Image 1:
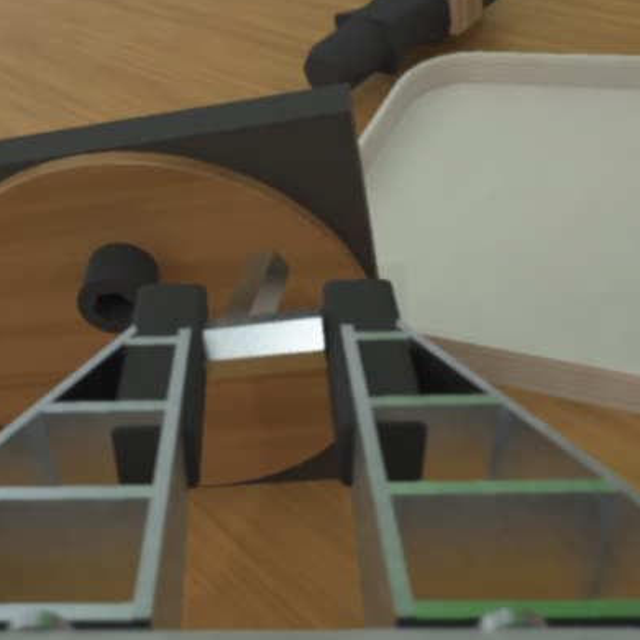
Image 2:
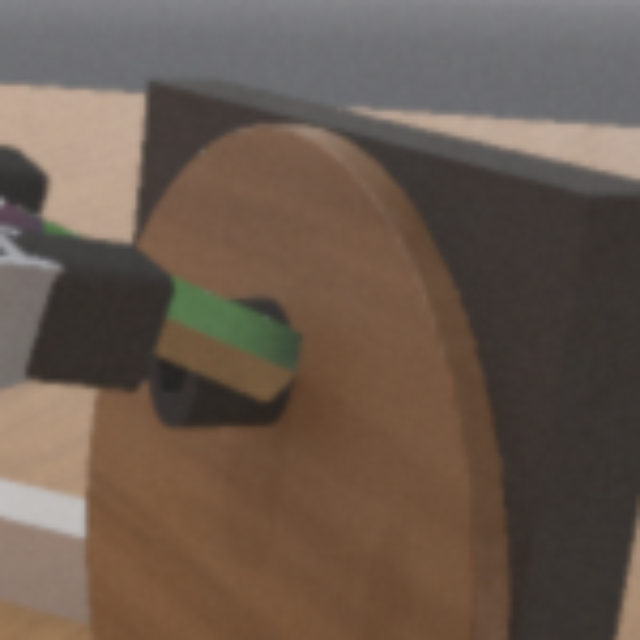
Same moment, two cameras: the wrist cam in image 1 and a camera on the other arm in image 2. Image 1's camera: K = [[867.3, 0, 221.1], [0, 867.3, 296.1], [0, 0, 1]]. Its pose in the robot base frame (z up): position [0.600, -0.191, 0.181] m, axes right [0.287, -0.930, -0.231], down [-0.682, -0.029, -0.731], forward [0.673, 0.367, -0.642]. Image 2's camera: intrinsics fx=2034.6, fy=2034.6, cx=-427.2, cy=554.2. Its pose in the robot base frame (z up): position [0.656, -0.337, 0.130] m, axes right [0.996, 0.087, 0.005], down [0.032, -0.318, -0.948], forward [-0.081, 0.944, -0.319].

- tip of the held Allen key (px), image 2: [279, 365]
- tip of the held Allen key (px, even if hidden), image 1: [267, 269]
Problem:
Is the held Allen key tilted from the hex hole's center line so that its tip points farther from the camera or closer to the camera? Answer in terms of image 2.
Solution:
farther
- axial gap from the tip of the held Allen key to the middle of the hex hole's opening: 2.9 mm
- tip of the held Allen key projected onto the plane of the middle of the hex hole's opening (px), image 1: [268, 258]
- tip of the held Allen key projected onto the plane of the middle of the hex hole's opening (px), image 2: [309, 364]
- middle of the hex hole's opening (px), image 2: [172, 364]
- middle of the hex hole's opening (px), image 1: [113, 307]
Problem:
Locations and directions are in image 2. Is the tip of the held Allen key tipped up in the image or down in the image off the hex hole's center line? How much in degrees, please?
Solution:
down, 22°
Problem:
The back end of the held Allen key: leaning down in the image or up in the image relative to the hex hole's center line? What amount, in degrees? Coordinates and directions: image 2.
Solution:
up, 22°
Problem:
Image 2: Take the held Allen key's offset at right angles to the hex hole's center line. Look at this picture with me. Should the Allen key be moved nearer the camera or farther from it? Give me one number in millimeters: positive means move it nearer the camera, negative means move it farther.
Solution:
-32.3 mm
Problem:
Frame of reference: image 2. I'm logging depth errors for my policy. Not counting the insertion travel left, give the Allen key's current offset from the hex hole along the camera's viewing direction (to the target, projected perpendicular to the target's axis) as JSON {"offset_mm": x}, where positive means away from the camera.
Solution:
{"offset_mm": -32.3}
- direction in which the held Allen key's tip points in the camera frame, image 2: [0.91, 0.34, 0.23]
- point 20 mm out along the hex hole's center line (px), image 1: [92, 386]
